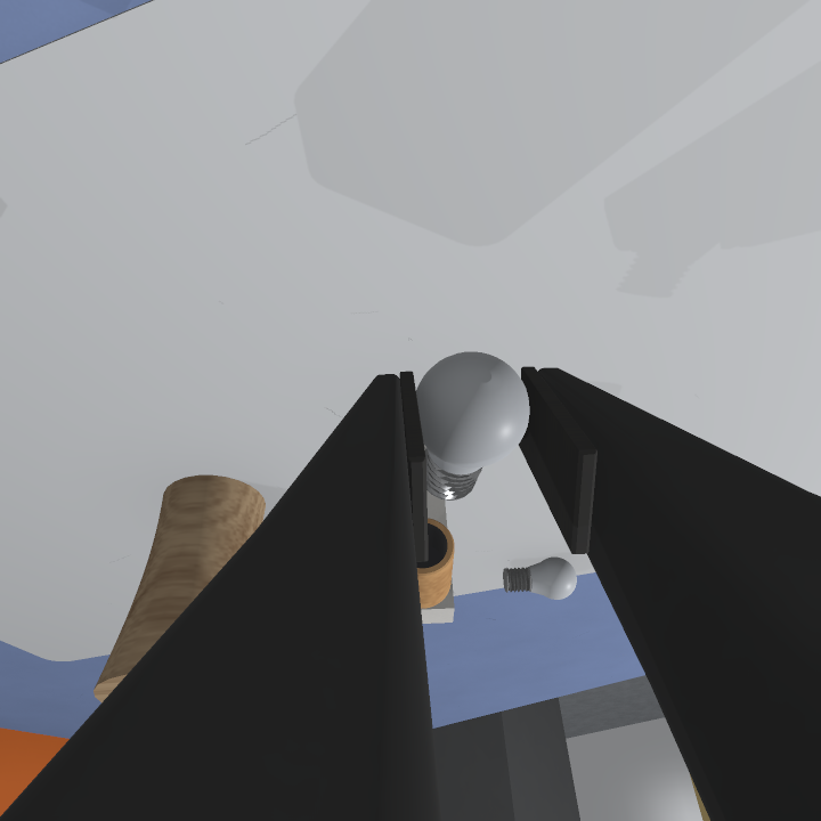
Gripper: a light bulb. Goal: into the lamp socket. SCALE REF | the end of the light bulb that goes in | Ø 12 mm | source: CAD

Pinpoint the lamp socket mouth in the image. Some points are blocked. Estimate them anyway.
(422, 544)
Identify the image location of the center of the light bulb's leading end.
(447, 476)
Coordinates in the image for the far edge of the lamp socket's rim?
(423, 522)
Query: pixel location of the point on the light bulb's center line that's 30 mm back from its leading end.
(476, 393)
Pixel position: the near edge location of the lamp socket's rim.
(421, 568)
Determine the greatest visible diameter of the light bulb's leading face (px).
55 px
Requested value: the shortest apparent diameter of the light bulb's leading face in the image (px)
48 px
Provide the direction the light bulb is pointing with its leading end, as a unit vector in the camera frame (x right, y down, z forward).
[-0.11, 0.55, 0.83]
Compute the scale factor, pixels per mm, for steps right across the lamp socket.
3.9
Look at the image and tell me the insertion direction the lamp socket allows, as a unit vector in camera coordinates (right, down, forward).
[0.00, 0.64, 0.77]
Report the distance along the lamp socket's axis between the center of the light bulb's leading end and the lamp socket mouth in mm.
35 mm
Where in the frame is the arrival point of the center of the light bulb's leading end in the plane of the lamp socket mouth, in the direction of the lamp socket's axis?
(442, 554)
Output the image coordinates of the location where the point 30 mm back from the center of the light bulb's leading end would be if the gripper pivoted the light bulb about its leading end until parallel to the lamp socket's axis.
(455, 378)
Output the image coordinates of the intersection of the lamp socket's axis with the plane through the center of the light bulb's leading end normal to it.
(424, 465)
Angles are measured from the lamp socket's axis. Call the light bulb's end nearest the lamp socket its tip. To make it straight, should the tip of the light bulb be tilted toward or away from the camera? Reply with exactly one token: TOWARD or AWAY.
TOWARD
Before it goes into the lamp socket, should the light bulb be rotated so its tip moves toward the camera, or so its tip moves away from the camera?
It should be rotated so its tip moves toward the camera.
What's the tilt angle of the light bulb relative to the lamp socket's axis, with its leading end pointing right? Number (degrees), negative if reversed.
-7
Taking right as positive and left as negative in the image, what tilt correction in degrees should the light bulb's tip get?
7°
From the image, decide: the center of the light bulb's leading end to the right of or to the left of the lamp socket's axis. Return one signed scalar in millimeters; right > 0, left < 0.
5
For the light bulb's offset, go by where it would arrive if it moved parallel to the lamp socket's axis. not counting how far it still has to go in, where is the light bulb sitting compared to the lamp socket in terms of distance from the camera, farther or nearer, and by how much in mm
nearer, 2 mm
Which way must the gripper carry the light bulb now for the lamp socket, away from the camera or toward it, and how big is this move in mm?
Away from the camera, 2 mm.
